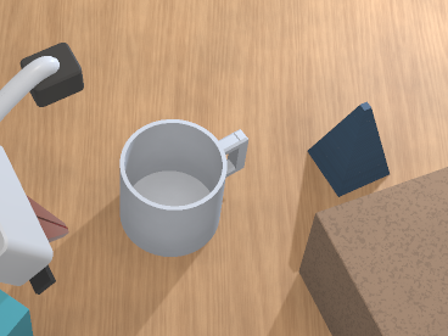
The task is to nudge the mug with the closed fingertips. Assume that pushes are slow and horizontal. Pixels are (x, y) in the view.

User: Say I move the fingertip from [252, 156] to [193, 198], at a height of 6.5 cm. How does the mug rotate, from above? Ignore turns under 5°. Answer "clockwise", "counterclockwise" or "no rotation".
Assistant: clockwise
